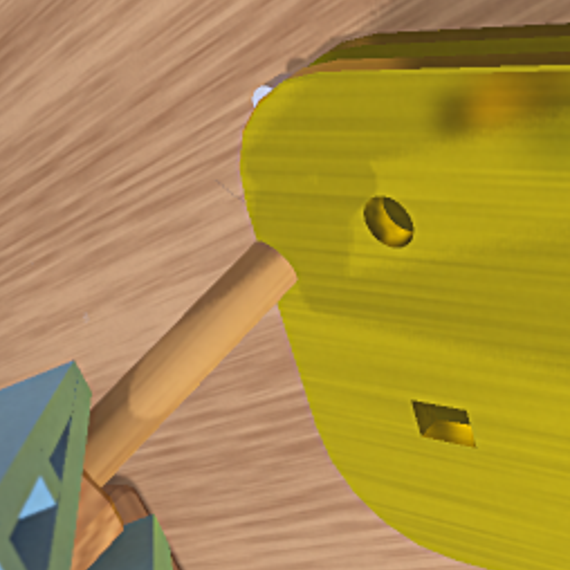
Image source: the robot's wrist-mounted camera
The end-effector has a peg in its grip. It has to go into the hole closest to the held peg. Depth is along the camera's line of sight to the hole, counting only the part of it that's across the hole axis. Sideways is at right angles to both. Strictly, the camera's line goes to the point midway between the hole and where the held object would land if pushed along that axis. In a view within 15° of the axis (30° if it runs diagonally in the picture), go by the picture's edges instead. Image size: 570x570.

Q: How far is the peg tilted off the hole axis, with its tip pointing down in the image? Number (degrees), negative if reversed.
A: -6

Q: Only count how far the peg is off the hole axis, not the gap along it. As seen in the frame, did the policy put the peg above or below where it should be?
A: Above

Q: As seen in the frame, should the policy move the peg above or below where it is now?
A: Below

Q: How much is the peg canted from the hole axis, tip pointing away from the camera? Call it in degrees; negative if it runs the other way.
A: -19

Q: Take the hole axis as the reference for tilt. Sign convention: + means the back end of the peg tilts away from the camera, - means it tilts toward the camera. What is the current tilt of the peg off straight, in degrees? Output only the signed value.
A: +19

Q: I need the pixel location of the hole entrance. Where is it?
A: (388, 222)

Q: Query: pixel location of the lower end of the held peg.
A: (275, 262)

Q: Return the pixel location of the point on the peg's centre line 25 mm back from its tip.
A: (100, 443)

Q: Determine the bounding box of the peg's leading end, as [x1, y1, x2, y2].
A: [253, 241, 296, 283]

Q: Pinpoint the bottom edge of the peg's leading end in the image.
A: (295, 282)

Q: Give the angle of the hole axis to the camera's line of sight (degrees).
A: 46°

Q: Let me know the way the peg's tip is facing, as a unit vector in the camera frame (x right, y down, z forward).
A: [0.66, -0.65, 0.37]

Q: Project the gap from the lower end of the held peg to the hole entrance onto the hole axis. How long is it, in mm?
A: 17.9 mm

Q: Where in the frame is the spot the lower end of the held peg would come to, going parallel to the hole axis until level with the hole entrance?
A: (372, 182)

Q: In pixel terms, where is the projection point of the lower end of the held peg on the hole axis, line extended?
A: (294, 304)
